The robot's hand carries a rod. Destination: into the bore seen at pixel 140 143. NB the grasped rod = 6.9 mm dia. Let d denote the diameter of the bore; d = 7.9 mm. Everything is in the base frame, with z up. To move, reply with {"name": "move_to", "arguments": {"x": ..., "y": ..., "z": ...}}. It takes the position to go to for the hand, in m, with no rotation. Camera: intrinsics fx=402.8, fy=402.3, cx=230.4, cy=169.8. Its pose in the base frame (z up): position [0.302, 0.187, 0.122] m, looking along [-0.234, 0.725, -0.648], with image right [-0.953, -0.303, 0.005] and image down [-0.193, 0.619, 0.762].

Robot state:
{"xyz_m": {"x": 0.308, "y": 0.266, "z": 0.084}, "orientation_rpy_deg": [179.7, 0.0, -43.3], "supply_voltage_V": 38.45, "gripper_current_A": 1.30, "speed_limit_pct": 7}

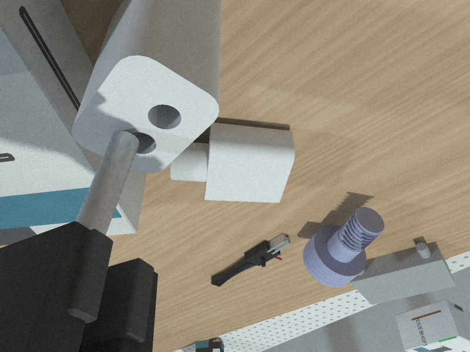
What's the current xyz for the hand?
{"x": 0.308, "y": 0.266, "z": 0.084}
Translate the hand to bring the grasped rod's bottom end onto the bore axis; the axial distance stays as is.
{"name": "move_to", "arguments": {"x": 0.305, "y": 0.268, "z": 0.084}}
